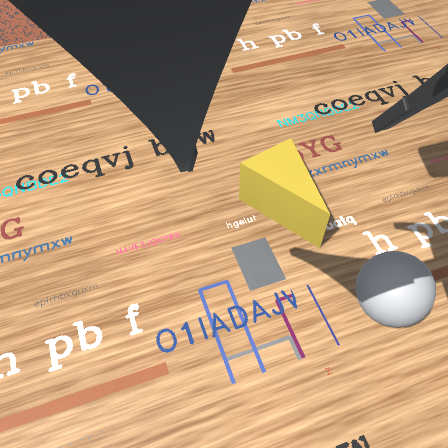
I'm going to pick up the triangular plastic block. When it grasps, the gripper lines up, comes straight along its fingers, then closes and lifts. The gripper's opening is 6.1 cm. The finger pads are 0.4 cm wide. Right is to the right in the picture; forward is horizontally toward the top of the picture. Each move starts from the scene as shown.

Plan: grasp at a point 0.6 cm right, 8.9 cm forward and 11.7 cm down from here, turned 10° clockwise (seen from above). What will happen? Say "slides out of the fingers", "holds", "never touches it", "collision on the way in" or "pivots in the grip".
holds

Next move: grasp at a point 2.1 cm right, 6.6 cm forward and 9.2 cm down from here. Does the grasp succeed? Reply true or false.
false

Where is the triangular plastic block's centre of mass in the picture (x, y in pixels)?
(282, 188)
